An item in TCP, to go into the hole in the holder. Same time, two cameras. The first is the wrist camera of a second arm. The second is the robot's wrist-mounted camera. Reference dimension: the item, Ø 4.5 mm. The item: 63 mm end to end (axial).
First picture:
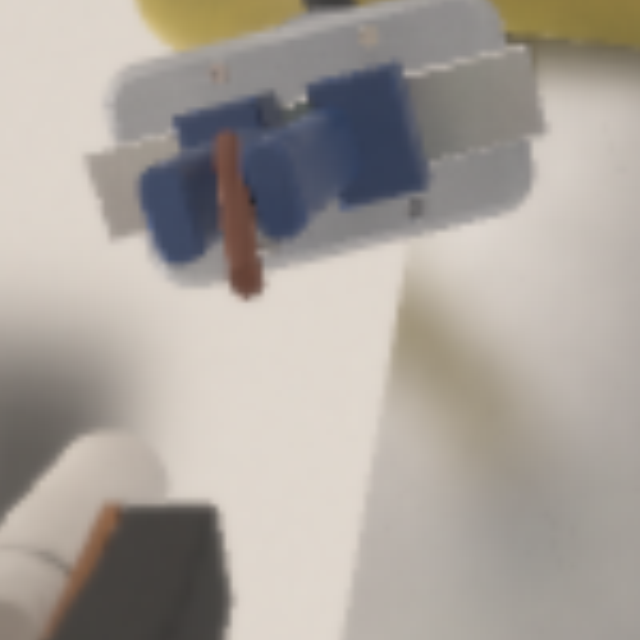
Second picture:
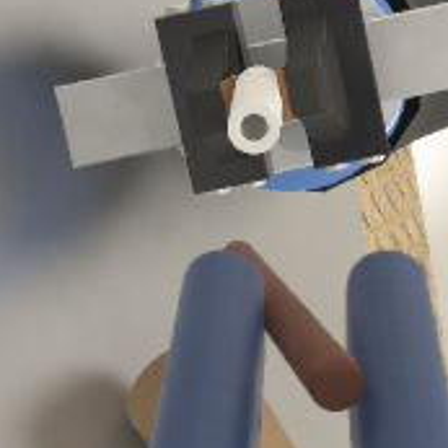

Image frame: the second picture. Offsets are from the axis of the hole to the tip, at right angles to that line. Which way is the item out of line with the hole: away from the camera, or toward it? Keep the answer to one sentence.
It is out of line toward the camera.
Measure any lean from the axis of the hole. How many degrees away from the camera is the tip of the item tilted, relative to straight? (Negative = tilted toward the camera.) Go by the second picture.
13.1°
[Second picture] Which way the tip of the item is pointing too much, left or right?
It points too much to the left.
